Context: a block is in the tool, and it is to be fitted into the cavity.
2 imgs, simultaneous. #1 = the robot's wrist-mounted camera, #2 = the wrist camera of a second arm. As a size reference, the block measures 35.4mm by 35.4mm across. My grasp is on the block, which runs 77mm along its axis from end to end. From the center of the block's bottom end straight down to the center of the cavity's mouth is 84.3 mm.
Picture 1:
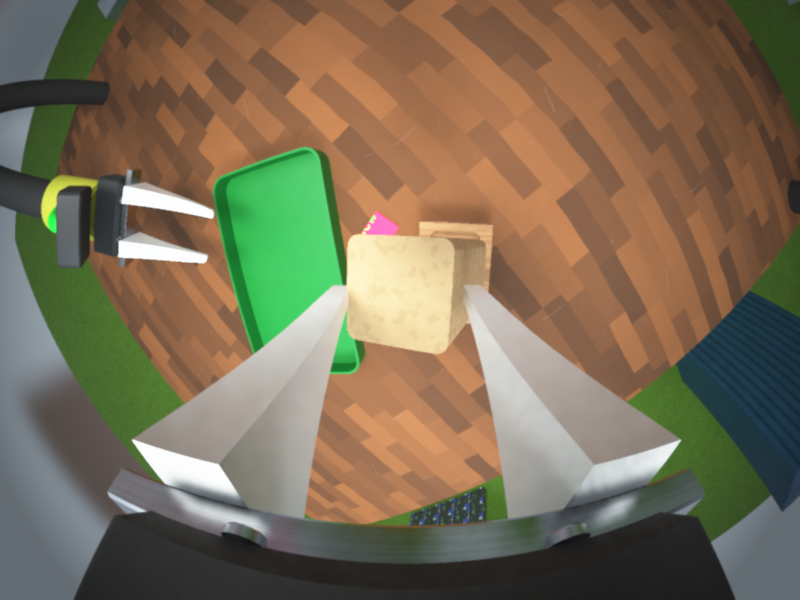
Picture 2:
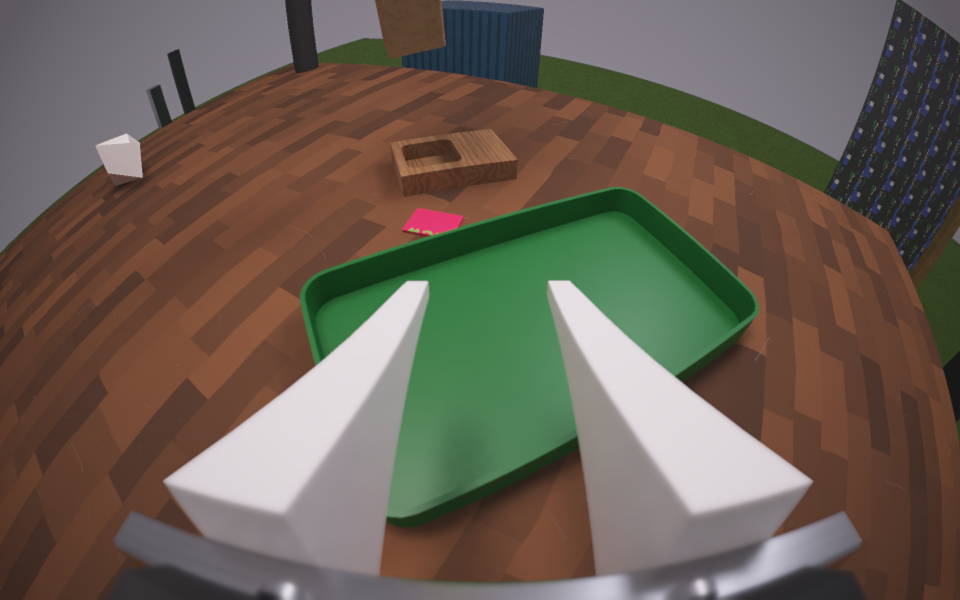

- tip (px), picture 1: (451, 270)
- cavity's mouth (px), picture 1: (454, 255)
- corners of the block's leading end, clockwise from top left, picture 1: (422, 236), (486, 240), (481, 306), (419, 299)
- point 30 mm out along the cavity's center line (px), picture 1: (453, 263)
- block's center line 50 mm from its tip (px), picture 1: (423, 282)
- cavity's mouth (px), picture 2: (430, 152)
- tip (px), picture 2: (413, 42)
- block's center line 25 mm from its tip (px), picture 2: (407, 8)
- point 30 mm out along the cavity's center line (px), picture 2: (428, 115)
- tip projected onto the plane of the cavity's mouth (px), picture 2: (419, 154)
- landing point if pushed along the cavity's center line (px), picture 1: (455, 246)

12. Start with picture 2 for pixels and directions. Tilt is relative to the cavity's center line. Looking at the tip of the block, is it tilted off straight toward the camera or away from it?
Away

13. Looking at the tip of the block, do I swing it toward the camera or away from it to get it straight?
Toward

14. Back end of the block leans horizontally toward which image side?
Left

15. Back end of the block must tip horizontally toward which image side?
Right

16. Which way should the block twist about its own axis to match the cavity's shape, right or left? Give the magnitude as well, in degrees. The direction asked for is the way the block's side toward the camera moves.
0°

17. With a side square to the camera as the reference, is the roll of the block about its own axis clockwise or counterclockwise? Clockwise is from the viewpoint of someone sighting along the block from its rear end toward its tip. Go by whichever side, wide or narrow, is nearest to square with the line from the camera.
counterclockwise

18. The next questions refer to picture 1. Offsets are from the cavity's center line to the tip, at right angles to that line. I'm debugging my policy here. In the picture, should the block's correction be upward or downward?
Downward

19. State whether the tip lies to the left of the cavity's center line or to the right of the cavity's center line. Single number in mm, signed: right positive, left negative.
0.1
